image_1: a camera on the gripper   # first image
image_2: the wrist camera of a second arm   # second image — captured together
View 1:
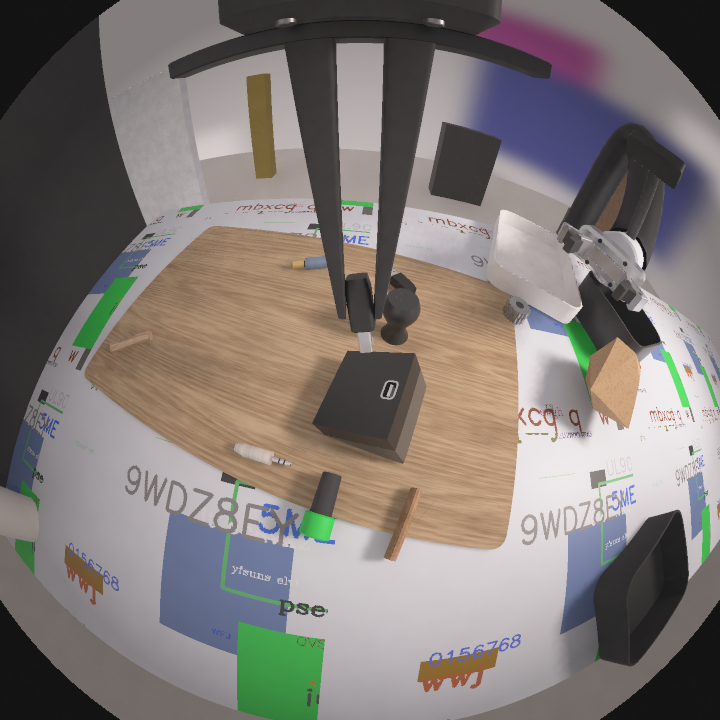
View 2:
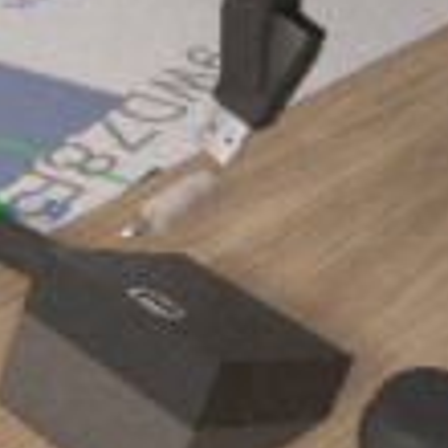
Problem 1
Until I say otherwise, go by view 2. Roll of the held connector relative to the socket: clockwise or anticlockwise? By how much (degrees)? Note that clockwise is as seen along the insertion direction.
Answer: 20° anticlockwise
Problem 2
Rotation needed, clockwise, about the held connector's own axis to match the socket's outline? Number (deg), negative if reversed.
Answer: 20
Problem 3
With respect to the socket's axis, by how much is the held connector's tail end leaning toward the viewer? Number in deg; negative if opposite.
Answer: 17
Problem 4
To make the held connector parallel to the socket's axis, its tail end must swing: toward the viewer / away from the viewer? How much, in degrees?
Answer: 17° away
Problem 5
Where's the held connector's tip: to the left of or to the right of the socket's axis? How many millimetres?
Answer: 1 mm right
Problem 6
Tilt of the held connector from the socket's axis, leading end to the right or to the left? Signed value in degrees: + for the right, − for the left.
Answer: -11
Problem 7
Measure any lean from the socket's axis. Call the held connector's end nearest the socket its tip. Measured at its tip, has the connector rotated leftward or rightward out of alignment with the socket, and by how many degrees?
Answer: Leftward, 11°
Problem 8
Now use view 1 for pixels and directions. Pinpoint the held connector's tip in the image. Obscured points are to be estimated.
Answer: (366, 347)
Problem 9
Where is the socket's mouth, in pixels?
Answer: (389, 389)
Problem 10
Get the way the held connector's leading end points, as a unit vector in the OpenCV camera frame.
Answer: [0.13, 0.85, 0.52]
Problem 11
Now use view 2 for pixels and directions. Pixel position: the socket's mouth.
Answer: (155, 302)
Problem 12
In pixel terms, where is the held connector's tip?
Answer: (215, 150)
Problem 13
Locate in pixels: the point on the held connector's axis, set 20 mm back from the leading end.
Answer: (260, 80)
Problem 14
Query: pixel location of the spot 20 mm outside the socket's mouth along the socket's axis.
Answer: (185, 222)
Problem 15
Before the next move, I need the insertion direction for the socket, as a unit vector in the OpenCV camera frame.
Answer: [-0.32, 0.89, 0.33]
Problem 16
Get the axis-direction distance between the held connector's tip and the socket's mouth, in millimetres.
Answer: 38
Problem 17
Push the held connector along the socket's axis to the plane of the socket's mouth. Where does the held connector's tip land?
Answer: (158, 303)
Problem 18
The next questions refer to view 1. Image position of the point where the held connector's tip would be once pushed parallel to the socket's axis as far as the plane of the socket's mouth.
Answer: (388, 389)
